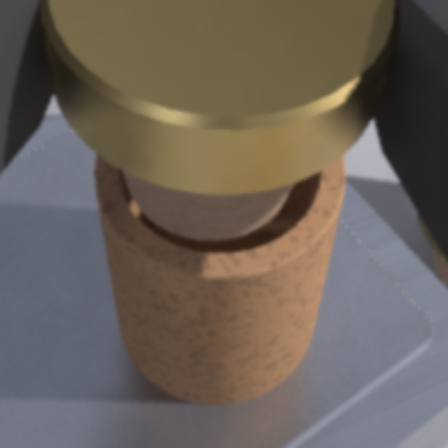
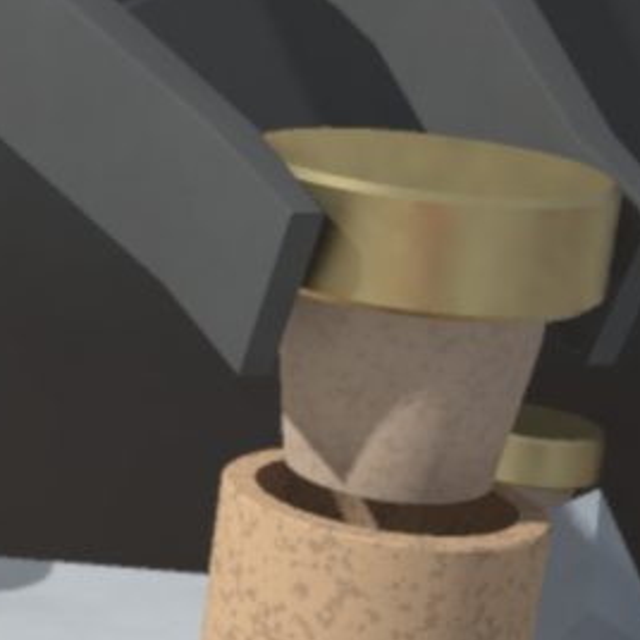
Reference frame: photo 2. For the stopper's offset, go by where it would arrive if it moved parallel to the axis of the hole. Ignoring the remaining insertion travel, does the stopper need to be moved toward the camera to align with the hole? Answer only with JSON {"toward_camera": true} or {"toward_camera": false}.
{"toward_camera": true}

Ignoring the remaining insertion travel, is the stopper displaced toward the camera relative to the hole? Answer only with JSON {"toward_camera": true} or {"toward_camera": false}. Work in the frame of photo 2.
{"toward_camera": false}

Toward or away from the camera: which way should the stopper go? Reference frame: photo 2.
Toward the camera

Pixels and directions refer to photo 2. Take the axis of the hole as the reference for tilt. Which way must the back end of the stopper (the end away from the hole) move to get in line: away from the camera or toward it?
Away from the camera

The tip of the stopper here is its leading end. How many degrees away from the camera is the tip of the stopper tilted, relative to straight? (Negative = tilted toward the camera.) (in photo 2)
3°

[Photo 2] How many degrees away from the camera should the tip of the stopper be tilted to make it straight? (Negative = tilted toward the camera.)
-3°
